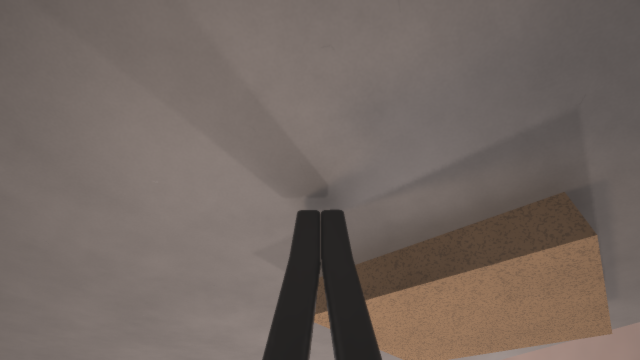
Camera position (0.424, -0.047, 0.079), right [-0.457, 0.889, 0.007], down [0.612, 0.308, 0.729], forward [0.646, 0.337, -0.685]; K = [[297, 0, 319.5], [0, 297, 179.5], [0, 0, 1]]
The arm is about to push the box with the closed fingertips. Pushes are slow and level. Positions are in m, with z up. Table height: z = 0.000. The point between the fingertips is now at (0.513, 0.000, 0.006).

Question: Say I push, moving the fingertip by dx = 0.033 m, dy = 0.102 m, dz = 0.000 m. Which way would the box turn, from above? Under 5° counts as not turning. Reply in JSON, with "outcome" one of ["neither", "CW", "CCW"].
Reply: {"outcome": "neither"}

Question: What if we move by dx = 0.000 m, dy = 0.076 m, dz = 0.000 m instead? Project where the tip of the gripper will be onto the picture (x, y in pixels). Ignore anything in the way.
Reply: (454, 257)

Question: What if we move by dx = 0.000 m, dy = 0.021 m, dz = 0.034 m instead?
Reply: (372, 309)
